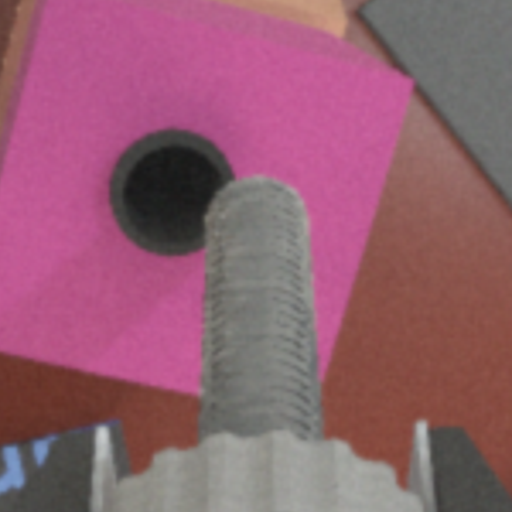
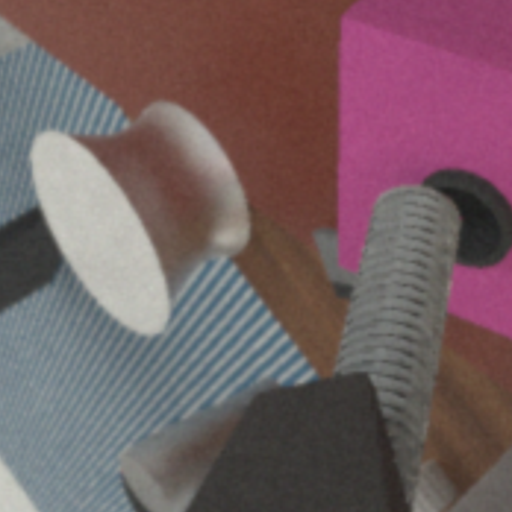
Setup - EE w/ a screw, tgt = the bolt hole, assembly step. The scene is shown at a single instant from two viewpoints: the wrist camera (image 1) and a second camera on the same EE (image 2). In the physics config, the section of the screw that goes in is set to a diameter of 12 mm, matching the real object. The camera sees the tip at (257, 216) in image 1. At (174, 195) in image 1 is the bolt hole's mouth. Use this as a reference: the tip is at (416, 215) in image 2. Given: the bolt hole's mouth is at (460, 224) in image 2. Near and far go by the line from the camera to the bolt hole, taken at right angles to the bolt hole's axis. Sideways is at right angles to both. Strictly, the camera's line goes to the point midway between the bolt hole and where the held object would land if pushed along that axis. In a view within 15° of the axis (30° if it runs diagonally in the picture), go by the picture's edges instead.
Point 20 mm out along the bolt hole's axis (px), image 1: (193, 240)
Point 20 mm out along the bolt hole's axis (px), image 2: (391, 313)
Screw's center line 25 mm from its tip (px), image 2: (386, 366)
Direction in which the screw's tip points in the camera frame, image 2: [0.17, -0.67, 0.72]
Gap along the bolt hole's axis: 0.0101 m
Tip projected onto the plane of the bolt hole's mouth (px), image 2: (451, 173)
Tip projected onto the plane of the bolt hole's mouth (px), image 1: (244, 195)

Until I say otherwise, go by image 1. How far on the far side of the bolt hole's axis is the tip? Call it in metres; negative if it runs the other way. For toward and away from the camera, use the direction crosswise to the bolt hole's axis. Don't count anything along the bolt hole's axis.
0.0042

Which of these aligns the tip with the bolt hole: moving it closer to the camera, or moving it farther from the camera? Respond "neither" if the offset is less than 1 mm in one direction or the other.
Closer

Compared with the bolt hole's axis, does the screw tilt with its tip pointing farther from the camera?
No

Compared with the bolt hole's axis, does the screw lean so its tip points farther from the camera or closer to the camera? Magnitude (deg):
Closer, 13.0°

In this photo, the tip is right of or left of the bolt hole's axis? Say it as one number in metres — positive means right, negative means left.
0.0077

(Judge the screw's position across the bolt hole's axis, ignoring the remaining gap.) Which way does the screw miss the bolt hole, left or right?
right
